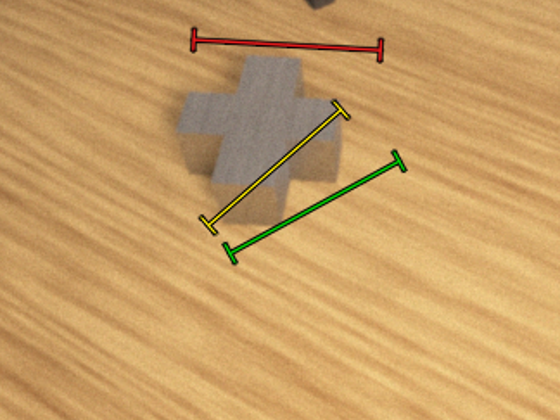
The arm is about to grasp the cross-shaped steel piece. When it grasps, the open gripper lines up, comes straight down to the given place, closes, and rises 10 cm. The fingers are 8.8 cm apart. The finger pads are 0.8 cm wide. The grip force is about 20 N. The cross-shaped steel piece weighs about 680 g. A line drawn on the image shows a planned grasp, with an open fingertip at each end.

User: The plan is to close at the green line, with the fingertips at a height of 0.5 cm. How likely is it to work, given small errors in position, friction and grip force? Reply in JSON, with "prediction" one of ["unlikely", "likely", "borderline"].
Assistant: {"prediction": "unlikely"}
